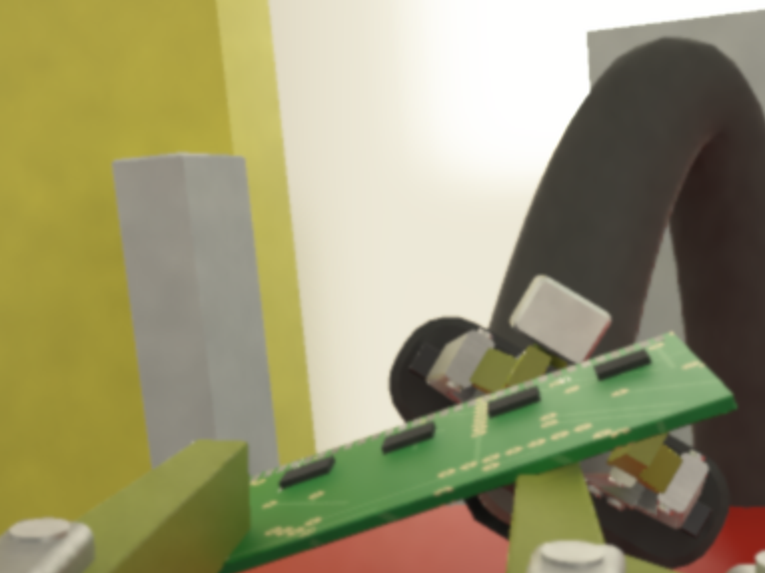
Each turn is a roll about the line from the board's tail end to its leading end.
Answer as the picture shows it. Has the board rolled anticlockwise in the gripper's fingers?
yes

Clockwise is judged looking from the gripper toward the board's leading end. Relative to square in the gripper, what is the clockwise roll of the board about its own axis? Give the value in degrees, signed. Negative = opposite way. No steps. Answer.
-20

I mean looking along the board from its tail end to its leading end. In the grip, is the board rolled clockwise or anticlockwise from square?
anticlockwise

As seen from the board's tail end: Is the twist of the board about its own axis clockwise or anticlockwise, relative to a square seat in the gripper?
anticlockwise
